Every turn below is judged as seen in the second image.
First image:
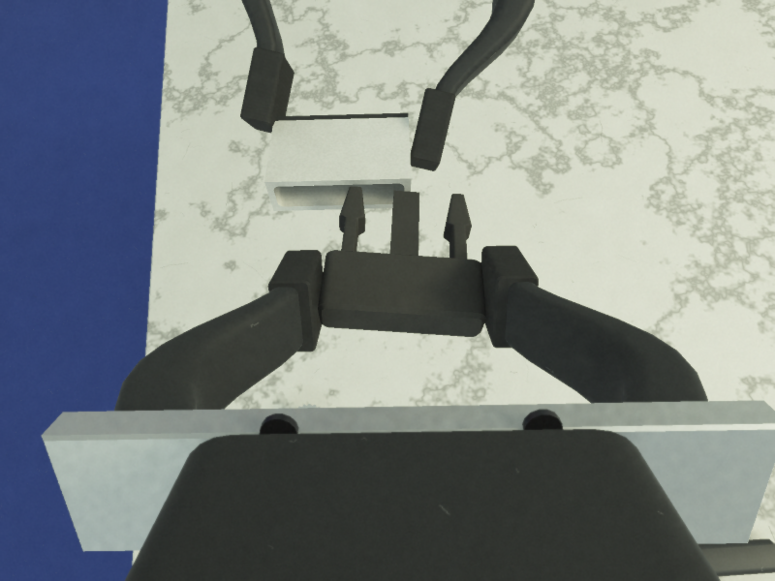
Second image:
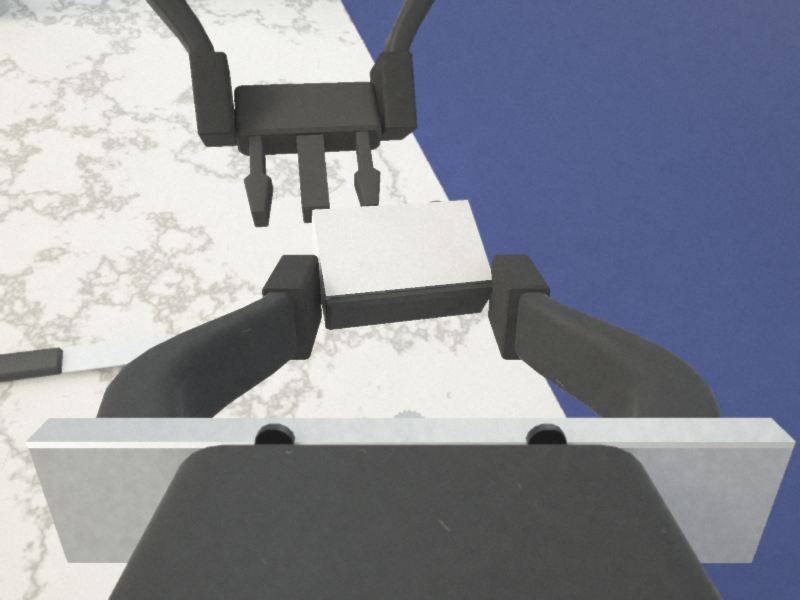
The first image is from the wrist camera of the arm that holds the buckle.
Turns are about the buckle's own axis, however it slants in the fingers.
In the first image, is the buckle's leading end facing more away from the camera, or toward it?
away
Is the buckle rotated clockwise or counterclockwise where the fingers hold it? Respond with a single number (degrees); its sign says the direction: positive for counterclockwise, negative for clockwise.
+4
